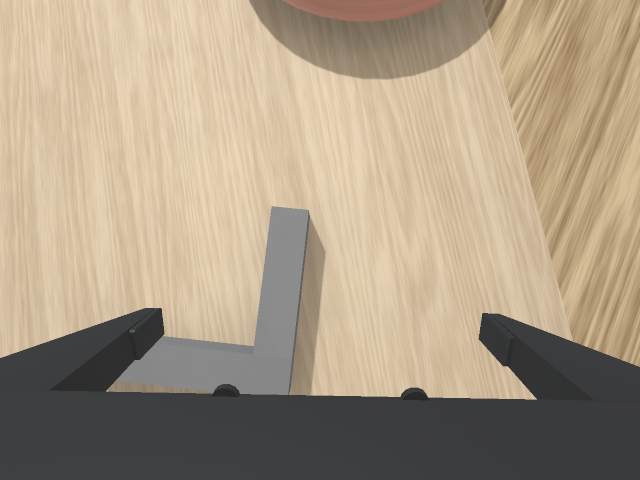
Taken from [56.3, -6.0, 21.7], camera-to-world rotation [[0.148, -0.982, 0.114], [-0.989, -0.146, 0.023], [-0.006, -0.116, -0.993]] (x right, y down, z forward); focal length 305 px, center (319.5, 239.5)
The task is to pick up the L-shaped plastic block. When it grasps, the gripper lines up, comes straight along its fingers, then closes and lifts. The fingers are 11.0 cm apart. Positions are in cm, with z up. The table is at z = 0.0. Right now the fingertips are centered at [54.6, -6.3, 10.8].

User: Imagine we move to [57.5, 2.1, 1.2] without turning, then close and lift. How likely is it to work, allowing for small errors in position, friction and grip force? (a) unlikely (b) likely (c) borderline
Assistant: a

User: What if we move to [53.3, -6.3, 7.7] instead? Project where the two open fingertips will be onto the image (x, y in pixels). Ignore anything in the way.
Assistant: [193, 340] and [441, 344]

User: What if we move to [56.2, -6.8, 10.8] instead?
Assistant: [188, 278] and [499, 283]

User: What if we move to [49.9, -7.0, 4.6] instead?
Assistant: [218, 395] and [424, 399]

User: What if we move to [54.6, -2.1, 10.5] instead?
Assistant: [53, 301] and [358, 306]

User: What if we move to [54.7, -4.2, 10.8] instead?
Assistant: [106, 310] and [420, 315]

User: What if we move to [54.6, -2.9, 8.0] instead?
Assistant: [123, 299] and [371, 303]

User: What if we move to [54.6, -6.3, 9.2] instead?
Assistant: [184, 314] and [458, 319]

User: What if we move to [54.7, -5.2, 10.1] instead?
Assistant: [146, 311] and [441, 316]
